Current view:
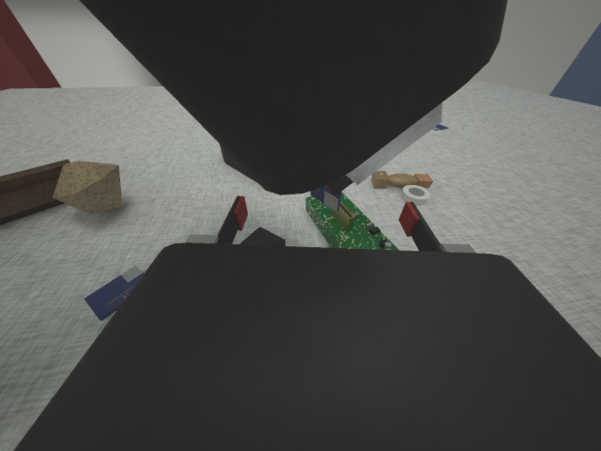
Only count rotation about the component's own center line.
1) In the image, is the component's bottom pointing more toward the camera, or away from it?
away
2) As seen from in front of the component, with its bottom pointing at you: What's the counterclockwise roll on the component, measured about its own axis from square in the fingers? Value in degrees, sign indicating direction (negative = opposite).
-18
